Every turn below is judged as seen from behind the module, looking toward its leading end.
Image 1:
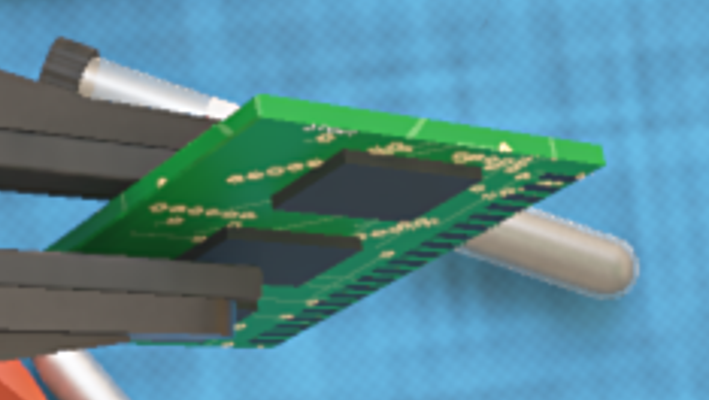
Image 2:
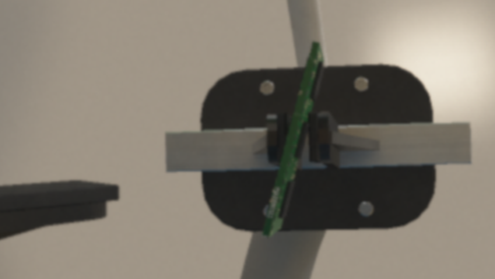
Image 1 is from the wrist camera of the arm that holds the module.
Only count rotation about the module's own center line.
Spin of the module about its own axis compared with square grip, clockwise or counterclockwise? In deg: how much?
counterclockwise, 16°
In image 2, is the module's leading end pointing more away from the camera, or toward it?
toward
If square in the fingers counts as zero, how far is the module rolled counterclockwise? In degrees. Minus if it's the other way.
16
